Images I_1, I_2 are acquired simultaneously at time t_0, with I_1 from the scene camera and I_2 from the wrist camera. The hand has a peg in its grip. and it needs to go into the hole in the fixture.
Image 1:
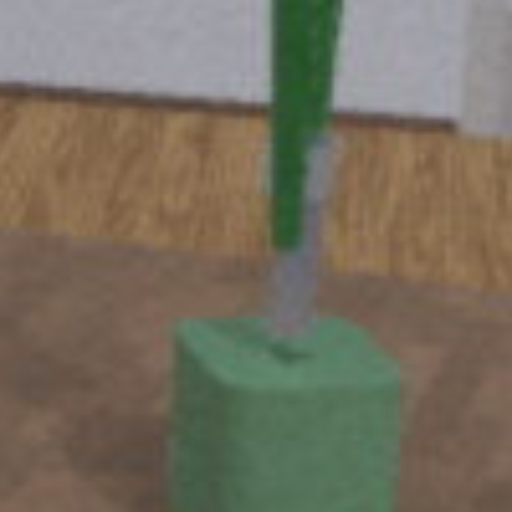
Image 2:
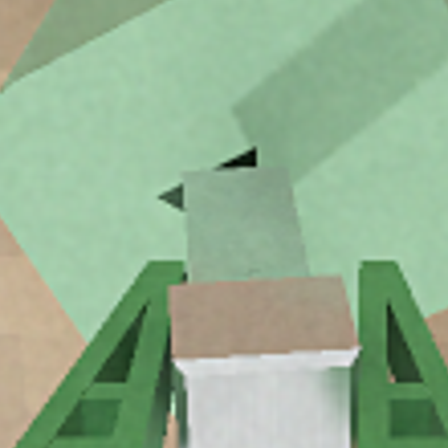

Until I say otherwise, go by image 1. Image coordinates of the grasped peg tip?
[283, 333]

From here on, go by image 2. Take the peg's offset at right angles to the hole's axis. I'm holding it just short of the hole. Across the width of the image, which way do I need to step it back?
To the left.

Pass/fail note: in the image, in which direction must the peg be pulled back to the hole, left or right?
Left

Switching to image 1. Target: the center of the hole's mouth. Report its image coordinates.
[290, 356]

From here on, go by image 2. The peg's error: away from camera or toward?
Toward the camera.

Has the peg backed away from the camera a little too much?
No

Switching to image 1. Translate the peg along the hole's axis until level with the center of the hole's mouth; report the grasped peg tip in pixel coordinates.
[282, 352]

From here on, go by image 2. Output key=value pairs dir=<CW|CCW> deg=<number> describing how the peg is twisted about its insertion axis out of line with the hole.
dir=CW deg=28

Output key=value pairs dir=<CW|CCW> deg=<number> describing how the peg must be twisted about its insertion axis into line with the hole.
dir=CCW deg=28

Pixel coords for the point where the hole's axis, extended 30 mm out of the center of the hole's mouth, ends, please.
[196, 322]

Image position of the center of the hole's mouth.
[222, 198]

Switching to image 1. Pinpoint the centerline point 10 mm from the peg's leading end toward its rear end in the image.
[287, 292]

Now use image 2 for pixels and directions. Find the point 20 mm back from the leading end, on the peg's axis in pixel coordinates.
[247, 281]

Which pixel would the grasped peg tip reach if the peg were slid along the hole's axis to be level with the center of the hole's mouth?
[238, 178]

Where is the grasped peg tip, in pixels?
[235, 195]
